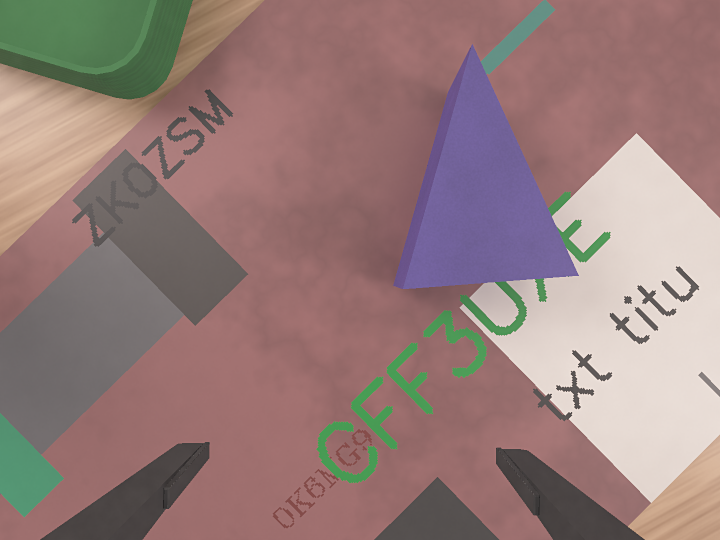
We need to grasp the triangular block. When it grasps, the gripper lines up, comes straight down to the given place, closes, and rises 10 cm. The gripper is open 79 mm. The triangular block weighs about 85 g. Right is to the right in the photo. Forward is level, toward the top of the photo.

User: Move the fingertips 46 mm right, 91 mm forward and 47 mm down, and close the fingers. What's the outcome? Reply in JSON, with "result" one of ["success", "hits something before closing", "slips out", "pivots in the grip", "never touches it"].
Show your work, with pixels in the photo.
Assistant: Open fingertips: (370, 168) and (567, 172)
Their height above the table: 17 mm
Way in: clear.
The fingers overlap it by 20 mm from their tips.
Width at the pads: 29 mm
Once gripped, the pads press on it about 20° from head-on.
Weight: about 85 g
Center of mass: (469, 210), 17 mm horizontally from the middle of where it's gripped
The pads can hold that.
Answer: {"result": "success"}
